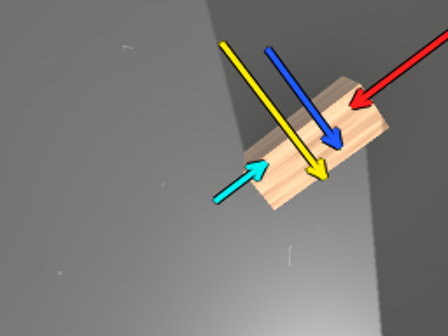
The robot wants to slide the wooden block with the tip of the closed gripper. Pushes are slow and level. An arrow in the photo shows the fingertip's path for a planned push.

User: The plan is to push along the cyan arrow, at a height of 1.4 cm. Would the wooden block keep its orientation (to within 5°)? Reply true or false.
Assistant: true
